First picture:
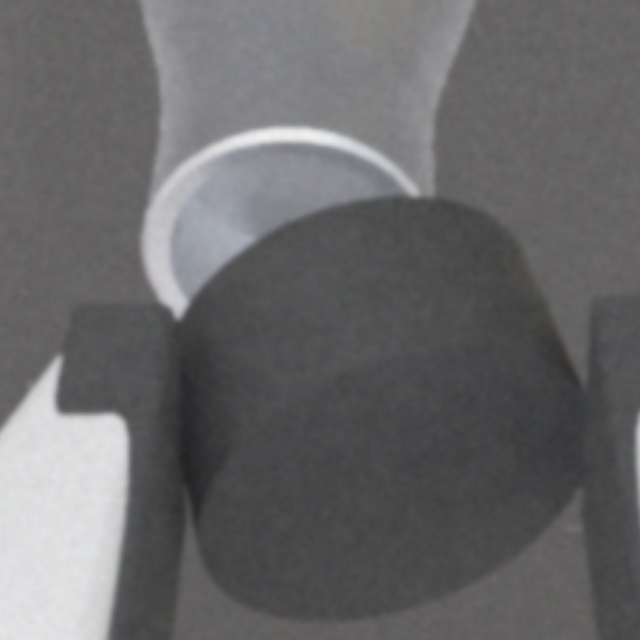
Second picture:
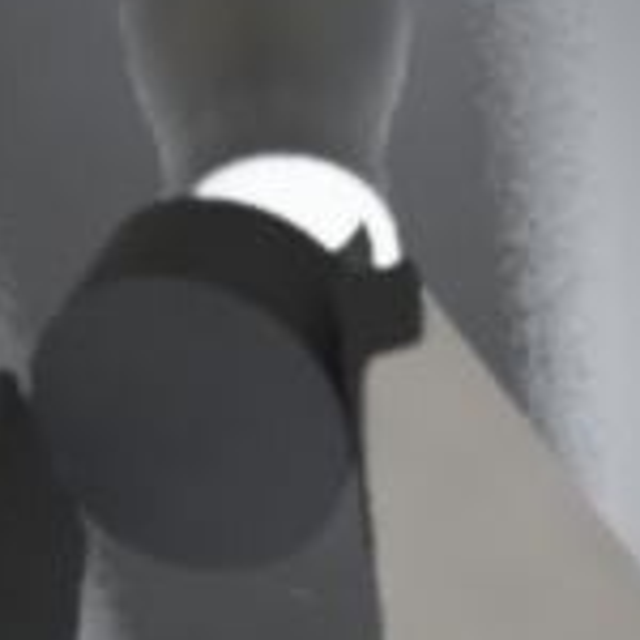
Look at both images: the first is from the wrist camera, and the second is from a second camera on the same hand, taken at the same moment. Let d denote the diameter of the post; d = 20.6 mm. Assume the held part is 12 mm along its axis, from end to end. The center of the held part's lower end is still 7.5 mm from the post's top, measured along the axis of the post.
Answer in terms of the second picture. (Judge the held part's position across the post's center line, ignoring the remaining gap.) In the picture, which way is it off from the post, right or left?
left
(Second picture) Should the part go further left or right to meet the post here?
right
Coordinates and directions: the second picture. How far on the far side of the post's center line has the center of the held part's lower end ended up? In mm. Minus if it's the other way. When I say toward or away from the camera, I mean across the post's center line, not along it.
1.1
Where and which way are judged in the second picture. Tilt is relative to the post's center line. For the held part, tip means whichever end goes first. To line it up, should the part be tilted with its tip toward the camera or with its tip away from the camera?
Tilt it 4° with its tip toward the camera.
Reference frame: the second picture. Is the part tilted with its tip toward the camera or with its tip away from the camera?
It's tilted 4° with its tip away from the camera.
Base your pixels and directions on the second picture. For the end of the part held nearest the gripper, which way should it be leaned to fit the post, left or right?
right
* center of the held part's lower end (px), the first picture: (352, 330)
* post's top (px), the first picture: (289, 253)
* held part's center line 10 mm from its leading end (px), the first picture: (392, 458)
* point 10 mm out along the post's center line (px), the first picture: (282, 358)
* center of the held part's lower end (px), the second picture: (230, 331)
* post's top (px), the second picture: (280, 260)
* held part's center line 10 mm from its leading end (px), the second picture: (192, 408)
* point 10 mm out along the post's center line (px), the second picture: (284, 337)
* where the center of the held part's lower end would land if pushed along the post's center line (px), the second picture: (229, 273)
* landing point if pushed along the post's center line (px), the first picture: (354, 253)
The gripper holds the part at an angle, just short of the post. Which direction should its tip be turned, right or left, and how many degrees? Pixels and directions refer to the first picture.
Right, 15 degrees
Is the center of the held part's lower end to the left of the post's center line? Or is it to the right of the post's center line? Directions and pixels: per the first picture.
right
